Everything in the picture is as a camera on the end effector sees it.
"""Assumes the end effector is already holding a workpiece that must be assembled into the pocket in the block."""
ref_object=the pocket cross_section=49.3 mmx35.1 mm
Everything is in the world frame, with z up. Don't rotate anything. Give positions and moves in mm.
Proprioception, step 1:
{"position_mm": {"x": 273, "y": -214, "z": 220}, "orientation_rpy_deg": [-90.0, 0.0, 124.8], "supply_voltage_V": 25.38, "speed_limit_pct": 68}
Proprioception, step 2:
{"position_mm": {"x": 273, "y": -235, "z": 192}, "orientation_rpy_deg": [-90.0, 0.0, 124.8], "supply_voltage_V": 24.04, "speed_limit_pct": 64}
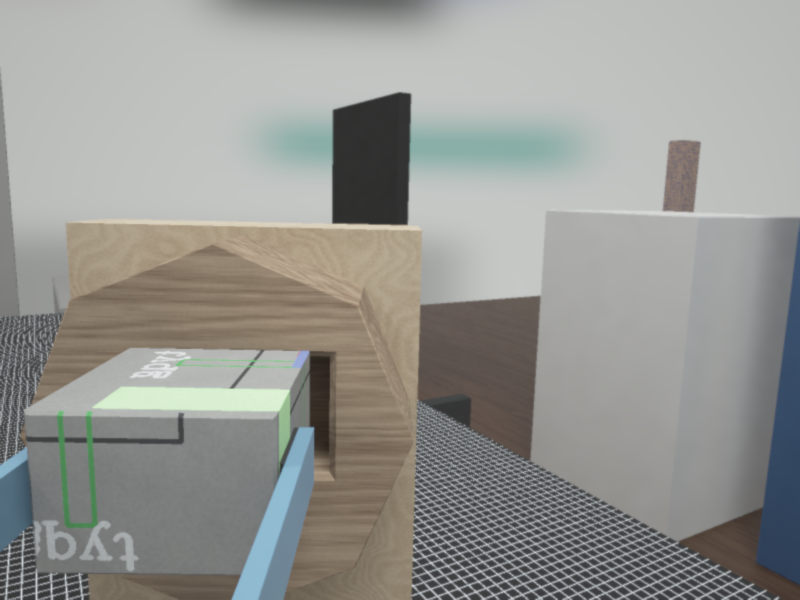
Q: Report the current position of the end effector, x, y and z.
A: {"x": 273, "y": -235, "z": 192}

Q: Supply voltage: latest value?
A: 24.04 V
